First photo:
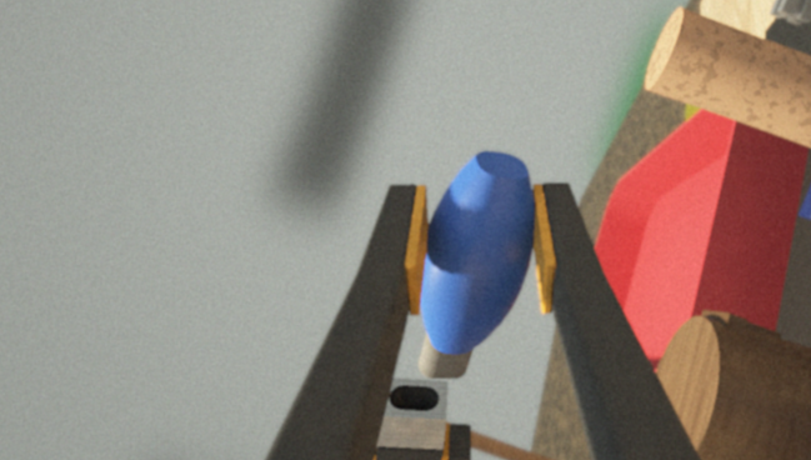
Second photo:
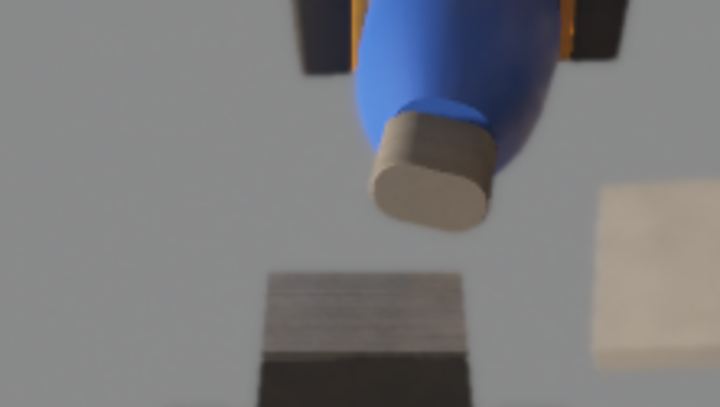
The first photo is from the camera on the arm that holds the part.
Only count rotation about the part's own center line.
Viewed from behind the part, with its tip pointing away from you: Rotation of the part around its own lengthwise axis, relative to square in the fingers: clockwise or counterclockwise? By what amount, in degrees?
Counterclockwise, 10.9 degrees

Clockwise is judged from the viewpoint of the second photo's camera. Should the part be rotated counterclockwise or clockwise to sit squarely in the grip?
Counterclockwise

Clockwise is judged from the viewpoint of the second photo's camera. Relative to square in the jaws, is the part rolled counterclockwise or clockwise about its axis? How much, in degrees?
Clockwise, 10.9 degrees
